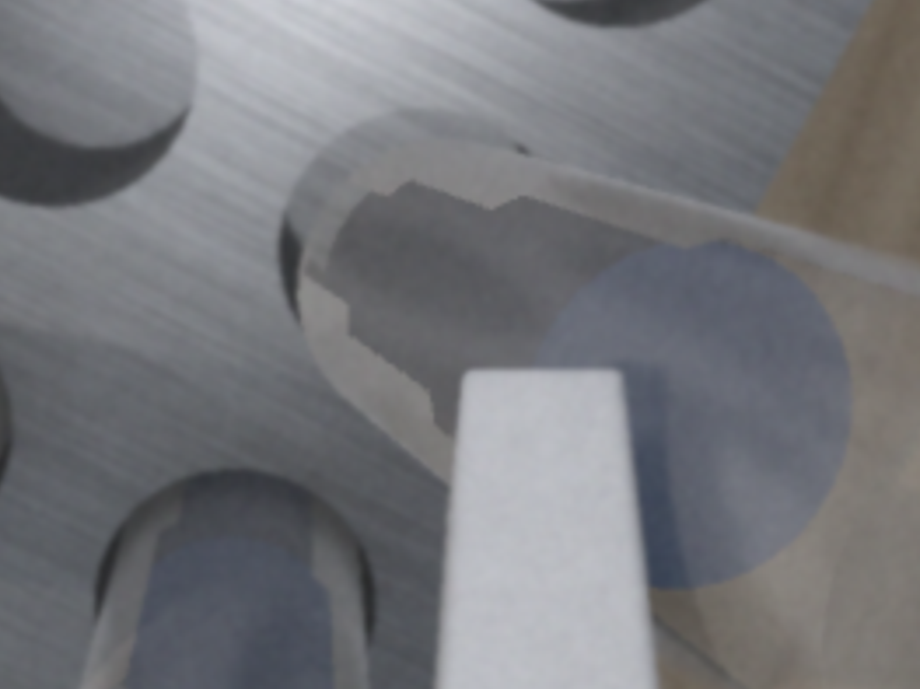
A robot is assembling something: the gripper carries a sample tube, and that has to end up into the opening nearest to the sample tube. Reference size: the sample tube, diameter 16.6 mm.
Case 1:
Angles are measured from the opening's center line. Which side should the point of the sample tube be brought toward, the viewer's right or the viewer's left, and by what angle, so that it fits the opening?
The viewer's right, 13°

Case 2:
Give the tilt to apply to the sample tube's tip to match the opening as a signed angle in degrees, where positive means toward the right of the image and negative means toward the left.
+13°

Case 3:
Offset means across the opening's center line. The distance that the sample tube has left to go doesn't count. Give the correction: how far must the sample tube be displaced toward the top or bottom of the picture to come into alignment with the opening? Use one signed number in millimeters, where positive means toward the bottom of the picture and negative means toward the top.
+1.0 mm

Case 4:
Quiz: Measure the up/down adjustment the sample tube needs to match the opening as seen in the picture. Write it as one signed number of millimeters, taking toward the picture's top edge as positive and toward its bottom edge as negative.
-1.0 mm

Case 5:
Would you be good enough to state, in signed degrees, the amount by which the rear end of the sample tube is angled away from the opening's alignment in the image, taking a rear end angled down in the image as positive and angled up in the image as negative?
-3°

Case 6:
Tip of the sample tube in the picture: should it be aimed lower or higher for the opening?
higher

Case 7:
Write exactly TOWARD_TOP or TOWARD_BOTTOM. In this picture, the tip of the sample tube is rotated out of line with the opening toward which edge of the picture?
TOWARD_BOTTOM
